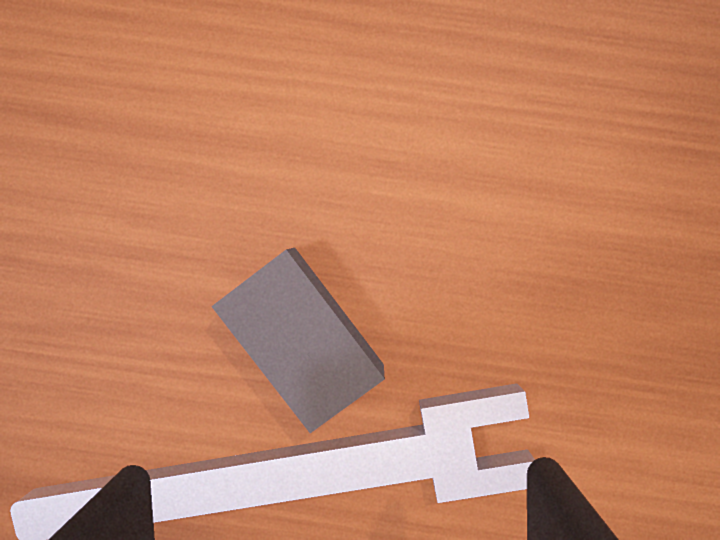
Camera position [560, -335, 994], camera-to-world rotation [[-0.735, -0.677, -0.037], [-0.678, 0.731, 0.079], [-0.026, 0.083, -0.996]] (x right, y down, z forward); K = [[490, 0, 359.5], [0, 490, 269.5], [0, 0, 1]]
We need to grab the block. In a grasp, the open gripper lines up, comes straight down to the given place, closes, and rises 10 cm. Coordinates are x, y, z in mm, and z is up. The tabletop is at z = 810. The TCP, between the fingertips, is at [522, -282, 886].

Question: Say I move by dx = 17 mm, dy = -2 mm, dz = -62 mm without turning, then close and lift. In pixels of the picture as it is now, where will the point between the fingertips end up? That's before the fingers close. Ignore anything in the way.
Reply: [318, 375]

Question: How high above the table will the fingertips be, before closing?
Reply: 14 mm

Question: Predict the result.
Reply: It's held firmly, and lifts cleanly.
